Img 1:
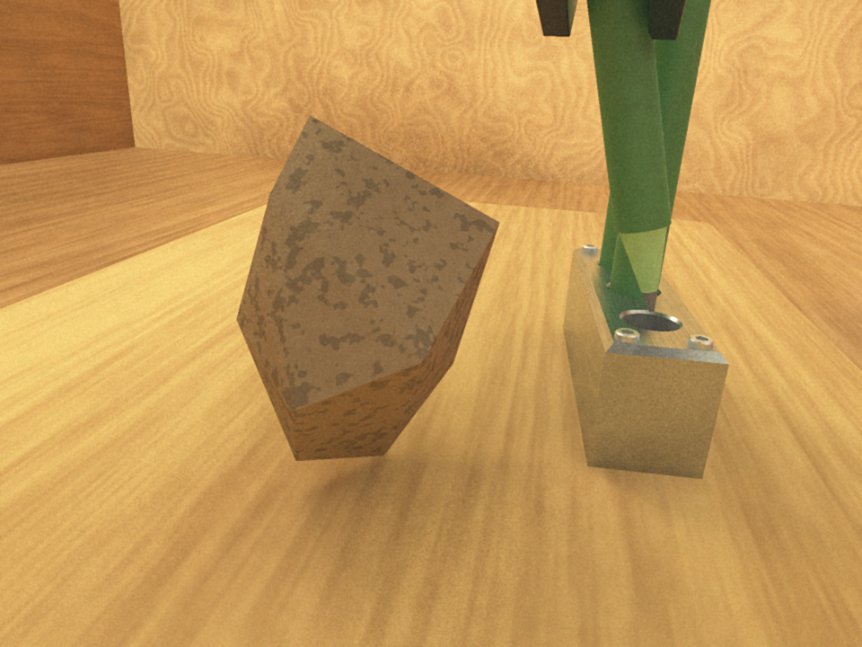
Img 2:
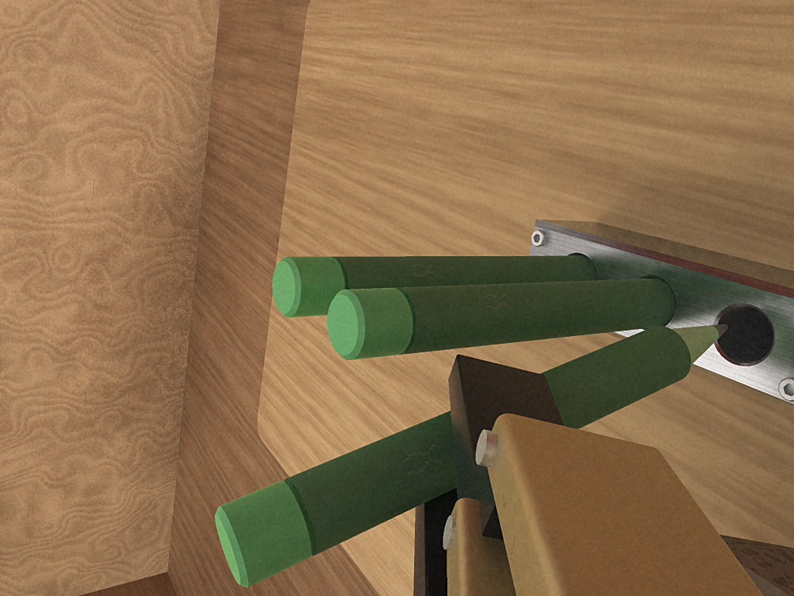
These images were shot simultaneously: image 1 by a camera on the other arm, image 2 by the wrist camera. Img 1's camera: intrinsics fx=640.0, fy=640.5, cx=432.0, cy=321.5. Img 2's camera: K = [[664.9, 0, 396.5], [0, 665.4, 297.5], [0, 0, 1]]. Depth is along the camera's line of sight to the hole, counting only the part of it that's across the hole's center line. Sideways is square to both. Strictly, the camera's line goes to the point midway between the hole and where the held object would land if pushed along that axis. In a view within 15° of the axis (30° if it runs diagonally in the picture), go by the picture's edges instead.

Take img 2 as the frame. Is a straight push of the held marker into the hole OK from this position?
Not yet. Swing the held marker's rear end 12° up in the image and 9° towards the camera, pivoting on its leading end. Move the held marker 3 mm down in the image and 3 mm towards the camera. Then slide it straight in.

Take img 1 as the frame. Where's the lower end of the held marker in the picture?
(651, 311)

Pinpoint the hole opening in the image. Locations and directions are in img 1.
(650, 320)

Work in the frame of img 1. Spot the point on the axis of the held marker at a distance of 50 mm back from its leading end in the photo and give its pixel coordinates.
(631, 120)

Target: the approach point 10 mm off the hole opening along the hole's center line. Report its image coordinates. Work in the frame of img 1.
(657, 284)

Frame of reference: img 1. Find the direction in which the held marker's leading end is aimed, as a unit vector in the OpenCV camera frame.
[0.19, 0.94, 0.27]

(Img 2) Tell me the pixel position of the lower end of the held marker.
(725, 326)

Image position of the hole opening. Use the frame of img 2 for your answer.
(742, 334)

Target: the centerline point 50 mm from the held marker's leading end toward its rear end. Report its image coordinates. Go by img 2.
(585, 389)

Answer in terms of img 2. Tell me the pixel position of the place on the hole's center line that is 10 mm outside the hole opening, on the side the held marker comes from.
(721, 337)

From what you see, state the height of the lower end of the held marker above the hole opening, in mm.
1 mm

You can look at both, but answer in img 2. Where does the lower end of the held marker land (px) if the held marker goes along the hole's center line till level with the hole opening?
(728, 326)

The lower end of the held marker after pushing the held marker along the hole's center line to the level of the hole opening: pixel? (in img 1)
(650, 315)
